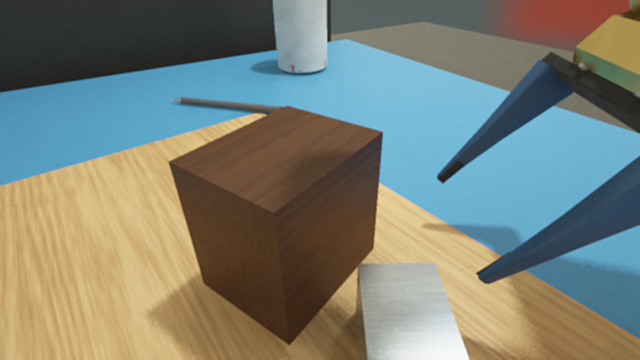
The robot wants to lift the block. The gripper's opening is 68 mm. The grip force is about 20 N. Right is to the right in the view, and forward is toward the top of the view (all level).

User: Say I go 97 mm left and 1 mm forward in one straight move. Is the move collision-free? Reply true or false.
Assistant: false
